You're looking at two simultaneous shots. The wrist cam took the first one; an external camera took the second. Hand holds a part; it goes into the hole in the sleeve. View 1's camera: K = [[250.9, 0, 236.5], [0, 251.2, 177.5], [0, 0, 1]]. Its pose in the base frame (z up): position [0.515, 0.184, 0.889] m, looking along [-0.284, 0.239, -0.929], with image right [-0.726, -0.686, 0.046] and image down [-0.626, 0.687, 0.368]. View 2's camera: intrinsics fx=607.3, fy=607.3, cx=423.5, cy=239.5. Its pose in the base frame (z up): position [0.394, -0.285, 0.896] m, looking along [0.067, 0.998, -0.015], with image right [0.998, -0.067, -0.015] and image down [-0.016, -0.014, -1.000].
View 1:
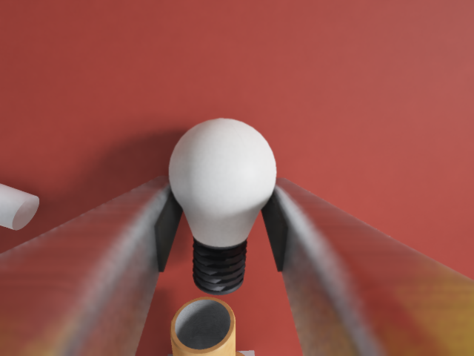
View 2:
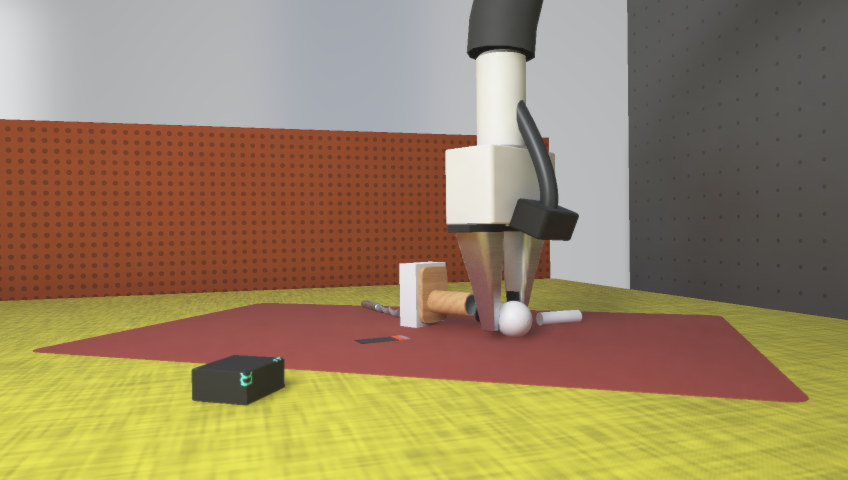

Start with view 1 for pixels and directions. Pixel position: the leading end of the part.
(218, 277)

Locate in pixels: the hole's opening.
(203, 322)

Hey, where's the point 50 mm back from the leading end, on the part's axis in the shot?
(225, 120)

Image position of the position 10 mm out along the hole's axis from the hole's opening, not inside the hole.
(201, 298)

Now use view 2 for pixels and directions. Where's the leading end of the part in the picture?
(480, 312)

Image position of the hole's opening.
(471, 304)

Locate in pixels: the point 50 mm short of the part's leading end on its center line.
(528, 322)

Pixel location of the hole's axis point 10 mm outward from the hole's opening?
(481, 305)

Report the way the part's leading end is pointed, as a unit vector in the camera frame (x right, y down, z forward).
[-0.69, -0.07, 0.72]

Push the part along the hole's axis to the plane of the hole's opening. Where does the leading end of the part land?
(468, 311)

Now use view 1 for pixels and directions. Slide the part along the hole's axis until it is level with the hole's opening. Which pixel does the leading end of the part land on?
(219, 308)

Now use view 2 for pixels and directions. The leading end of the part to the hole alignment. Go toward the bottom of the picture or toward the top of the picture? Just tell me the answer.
Up

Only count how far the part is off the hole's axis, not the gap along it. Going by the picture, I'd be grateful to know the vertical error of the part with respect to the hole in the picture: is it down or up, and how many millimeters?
Down, 5.7 mm

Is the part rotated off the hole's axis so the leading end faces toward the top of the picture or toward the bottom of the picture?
Up

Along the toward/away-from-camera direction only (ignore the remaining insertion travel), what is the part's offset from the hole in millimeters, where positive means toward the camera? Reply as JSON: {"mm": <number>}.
{"mm": 4.4}

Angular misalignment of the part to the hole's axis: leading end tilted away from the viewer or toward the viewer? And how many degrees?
Away, 3°

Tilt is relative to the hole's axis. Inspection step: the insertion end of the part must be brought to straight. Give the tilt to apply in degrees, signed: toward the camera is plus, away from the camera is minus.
3°

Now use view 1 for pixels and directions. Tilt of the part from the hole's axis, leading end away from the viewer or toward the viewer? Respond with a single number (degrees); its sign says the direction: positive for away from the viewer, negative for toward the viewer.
-4
